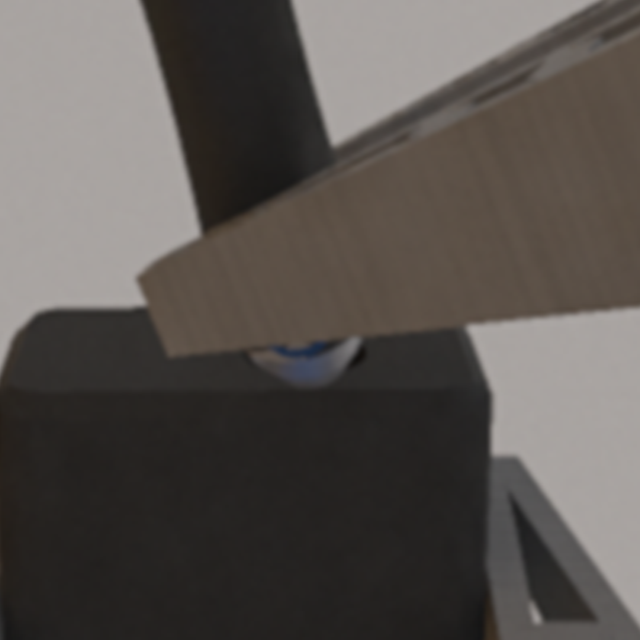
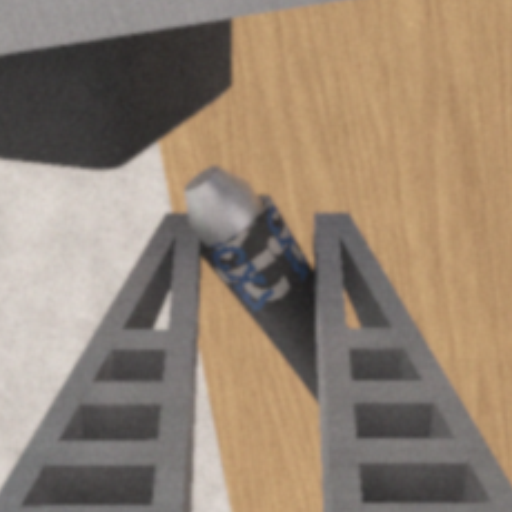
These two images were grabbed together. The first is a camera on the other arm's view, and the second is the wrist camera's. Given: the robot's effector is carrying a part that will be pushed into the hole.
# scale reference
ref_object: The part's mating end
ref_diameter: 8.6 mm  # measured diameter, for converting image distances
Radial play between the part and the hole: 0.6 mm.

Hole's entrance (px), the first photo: (305, 352)
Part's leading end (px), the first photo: (312, 360)
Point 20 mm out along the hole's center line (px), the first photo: (305, 102)
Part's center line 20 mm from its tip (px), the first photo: (259, 162)
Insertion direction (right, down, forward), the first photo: [0.00, 0.95, 0.30]
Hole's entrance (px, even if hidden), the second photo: (97, 133)
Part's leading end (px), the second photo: (201, 178)
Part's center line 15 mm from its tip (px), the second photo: (269, 275)
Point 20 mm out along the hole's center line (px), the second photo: (103, 286)
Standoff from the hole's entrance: 4.2 mm
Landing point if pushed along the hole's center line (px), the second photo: (201, 144)
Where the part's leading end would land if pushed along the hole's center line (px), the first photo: (312, 415)
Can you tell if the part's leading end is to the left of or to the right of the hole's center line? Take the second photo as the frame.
Right
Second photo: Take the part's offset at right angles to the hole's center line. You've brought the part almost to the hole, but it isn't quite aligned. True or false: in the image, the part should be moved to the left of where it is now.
True
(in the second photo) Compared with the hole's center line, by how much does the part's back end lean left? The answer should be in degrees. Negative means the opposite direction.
-32.7
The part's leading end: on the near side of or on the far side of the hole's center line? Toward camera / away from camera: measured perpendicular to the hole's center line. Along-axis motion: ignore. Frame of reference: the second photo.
Near side
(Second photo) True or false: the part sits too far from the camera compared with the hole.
False
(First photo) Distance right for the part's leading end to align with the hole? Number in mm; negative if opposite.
-0.6
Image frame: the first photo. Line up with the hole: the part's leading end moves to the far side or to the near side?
Far side
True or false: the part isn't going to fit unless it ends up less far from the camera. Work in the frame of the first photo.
False
